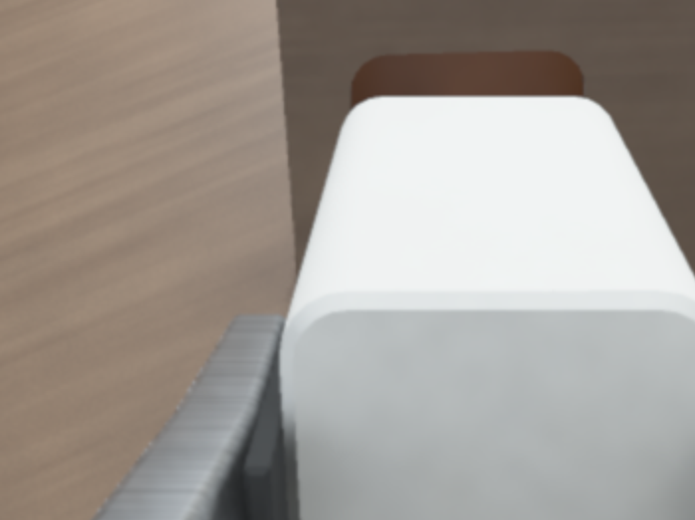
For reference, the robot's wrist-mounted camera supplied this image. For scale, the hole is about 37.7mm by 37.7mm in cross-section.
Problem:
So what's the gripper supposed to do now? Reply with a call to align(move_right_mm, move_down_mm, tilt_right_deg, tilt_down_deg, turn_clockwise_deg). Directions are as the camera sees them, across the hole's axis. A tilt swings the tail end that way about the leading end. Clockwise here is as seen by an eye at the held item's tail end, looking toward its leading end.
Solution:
align(-0.2, 0.0, 0, -1, -2)
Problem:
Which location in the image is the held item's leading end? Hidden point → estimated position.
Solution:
(476, 228)
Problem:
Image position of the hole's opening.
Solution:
(469, 169)
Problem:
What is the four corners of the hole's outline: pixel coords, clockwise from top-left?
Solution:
(347, 55), (586, 49), (582, 276), (360, 281)
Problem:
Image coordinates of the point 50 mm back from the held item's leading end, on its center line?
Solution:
(489, 374)
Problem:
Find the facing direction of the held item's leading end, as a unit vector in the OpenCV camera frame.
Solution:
[0.00, -0.42, 0.91]
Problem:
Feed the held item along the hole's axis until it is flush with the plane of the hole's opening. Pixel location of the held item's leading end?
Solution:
(470, 169)
